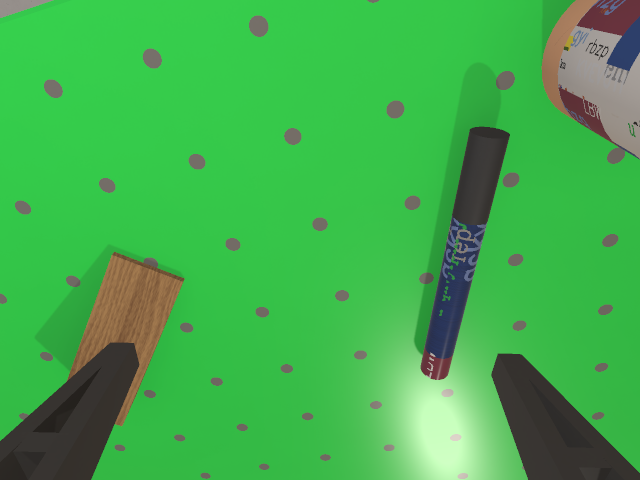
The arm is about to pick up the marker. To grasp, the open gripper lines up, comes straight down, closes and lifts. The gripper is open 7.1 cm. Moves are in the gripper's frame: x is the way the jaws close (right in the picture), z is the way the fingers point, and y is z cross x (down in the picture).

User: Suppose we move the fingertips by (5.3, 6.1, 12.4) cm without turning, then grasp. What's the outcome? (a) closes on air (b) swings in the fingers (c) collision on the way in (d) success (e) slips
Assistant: d

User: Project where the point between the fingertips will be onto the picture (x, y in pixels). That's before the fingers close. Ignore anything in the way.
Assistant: (423, 267)

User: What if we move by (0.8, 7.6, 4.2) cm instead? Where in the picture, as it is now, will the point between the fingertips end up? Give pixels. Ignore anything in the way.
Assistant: (334, 424)

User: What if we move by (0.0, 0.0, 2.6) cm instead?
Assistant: (318, 280)
